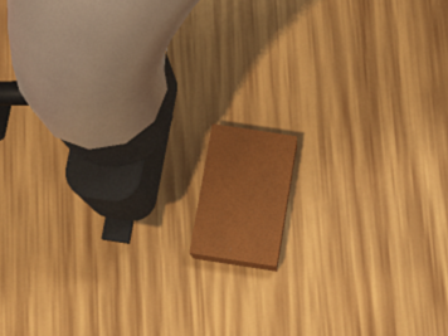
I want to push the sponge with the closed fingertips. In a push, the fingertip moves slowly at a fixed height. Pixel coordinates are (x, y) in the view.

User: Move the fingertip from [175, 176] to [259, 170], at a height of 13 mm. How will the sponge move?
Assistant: It slides, and turns clockwise by about 30° (seen from above).
